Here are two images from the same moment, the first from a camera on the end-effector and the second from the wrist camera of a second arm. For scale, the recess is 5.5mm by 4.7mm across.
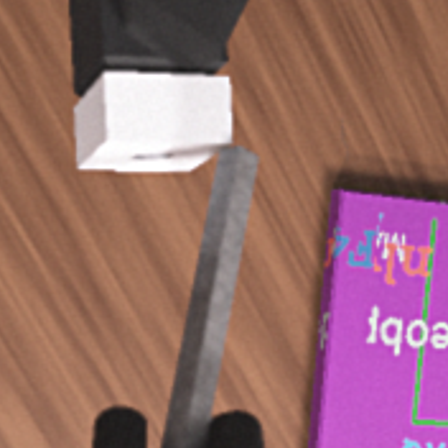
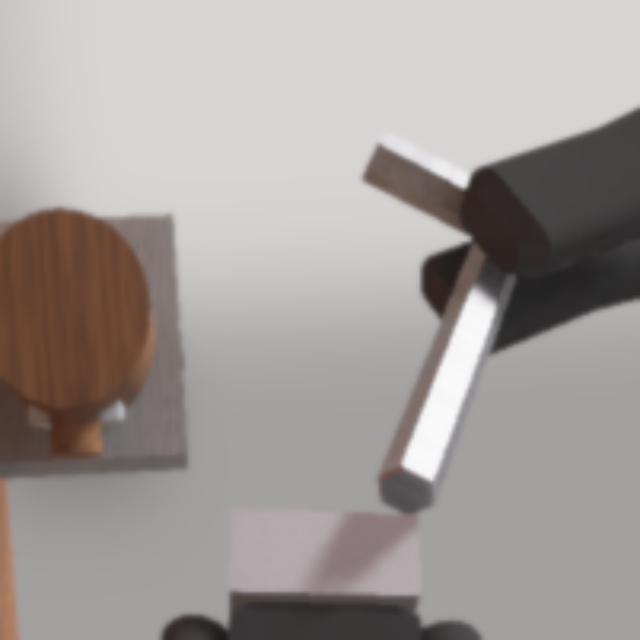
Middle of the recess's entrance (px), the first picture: (151, 156)
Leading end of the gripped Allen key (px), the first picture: (238, 157)
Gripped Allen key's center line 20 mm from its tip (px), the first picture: (207, 317)
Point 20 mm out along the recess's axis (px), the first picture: (160, 332)
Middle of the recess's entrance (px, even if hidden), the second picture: (319, 553)
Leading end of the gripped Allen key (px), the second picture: (405, 493)
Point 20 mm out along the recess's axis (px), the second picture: (320, 354)
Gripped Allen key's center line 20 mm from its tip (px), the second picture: (458, 355)
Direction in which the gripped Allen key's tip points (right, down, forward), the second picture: [-0.30, 0.70, -0.64]
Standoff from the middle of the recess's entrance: 0.1 cm
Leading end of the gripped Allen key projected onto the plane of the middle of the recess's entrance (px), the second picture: (405, 507)
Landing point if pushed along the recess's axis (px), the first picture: (237, 145)
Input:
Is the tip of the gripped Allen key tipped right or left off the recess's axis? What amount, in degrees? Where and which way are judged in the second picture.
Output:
15° left
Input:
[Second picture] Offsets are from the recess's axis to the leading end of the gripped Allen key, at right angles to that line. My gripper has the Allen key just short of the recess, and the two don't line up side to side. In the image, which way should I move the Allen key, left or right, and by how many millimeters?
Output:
Left, 7 mm
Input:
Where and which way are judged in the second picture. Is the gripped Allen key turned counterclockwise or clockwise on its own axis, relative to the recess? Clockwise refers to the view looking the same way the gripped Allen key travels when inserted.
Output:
Counterclockwise
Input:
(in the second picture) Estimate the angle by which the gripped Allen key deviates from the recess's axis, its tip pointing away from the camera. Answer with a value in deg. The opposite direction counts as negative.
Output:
-22
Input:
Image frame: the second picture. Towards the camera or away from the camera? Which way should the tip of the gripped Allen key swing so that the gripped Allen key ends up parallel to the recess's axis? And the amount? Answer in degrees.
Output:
22° away
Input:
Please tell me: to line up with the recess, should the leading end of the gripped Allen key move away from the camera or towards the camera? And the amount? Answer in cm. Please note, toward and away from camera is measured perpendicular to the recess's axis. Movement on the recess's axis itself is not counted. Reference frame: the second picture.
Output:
0.8 cm away
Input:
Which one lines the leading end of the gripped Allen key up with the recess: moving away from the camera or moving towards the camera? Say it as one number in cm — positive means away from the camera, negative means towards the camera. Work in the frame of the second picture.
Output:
0.8
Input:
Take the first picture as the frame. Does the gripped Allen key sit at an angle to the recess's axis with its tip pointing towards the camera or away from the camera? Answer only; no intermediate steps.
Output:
Away
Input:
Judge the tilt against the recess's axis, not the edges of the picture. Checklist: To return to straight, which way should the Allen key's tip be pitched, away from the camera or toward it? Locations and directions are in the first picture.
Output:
The tip should be pitched 23° toward the camera.
